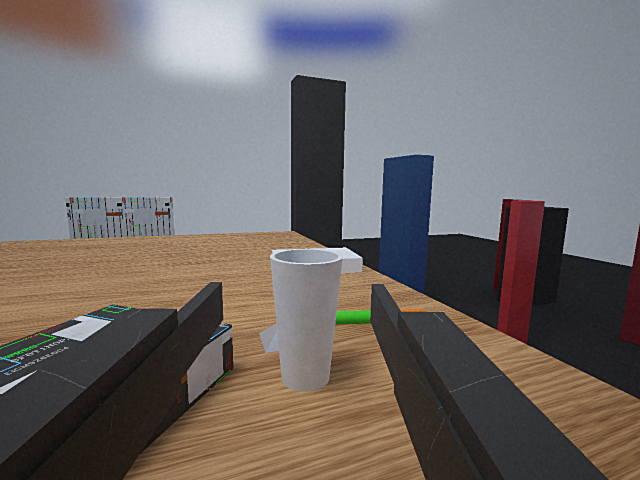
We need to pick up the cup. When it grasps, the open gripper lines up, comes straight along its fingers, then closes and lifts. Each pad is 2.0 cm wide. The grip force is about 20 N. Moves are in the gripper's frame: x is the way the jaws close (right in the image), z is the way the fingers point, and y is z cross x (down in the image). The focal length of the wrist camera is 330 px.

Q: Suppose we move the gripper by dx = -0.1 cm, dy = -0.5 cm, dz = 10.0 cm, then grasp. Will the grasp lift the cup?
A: Yes.

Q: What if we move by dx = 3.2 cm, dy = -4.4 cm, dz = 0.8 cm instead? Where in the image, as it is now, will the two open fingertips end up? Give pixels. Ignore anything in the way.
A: (286, 215) and (432, 217)

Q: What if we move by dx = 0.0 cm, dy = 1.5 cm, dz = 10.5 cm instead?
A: (259, 273) and (350, 274)
